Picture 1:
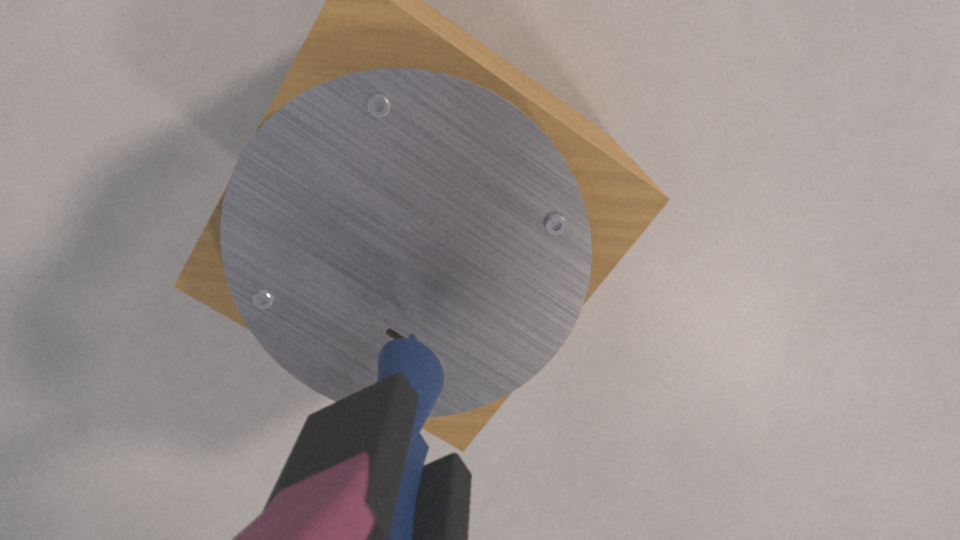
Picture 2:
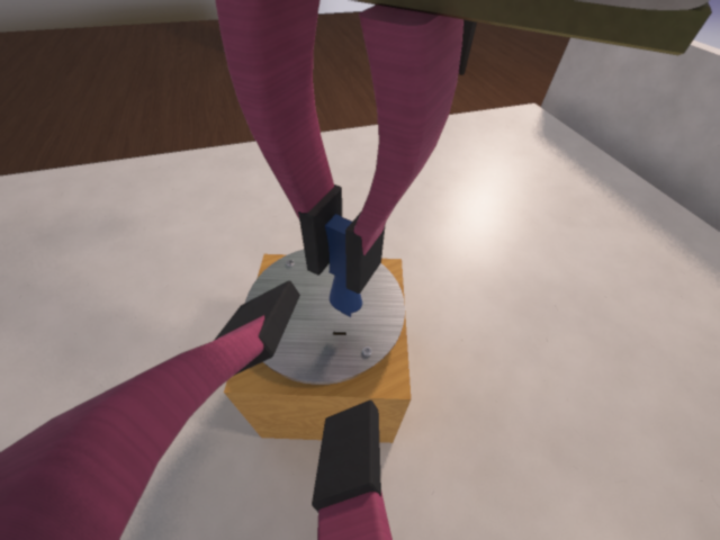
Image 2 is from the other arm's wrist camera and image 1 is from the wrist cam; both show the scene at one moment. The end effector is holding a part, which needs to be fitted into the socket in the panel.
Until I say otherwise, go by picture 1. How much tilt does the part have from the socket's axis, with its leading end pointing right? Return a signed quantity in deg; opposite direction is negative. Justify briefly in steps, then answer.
Leading end at (417, 344)
10 mm back along its center line: (412, 365)
If it were straight, that would be at (412, 365)
The difference has a component of 0.0 px left
At about 4.41 px/mm, that's 0.0 / 4.41 = 0.0 mm
Its tail end leans asin(0.0 / 10) = 0° that way
=> 0
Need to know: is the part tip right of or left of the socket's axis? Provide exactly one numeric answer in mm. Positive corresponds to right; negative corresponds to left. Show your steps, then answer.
Leading end at (417, 344), socket at (399, 337)
Gap along the axis ≈ 9.5 mm
Pushed straight in, it lands at (422, 326)
Its miss has a component of 19.3 px right
Scale that way ≈ 3.91 px/mm
Offset = 19.3 / 3.91 = 4.9 mm
=> 4.9
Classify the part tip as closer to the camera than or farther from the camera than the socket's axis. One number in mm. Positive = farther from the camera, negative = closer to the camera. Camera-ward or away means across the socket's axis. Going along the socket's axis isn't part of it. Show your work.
Picture 1: leading end at (417, 344), socket at (399, 337)
Picture 2: leading end at (346, 314), socket at (339, 333)
Let g be the gap along the axis, d the offset away from picture 1's camera, and s the offset to the right in picture 1
s ≈ 4.9 mm
In picture 1 it looks 0.2 mm out along the axis: 0.49 g + 0.87 d - 0.03 s = 0.2
In picture 2 it looks 9.7 mm out along the axis: 0.48 g - 0.86 d + 0.17 s = 9.7
Solving: g = 9.6 mm, d = -5.0 mm
=> -5.0
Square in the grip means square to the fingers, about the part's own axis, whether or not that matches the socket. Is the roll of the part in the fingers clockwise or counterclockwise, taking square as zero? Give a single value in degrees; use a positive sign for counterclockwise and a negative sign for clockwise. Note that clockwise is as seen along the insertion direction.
-2
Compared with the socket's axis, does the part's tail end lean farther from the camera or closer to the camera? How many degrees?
0°
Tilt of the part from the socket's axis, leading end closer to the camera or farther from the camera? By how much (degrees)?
0°
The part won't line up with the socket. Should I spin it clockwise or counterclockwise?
Spin it 29° counterclockwise.
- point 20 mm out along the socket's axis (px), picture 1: (386, 378)
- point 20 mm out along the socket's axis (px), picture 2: (338, 313)
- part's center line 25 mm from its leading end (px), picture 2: (345, 285)
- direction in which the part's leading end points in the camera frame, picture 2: [-0.02, 0.64, 0.77]
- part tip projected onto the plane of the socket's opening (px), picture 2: (346, 323)
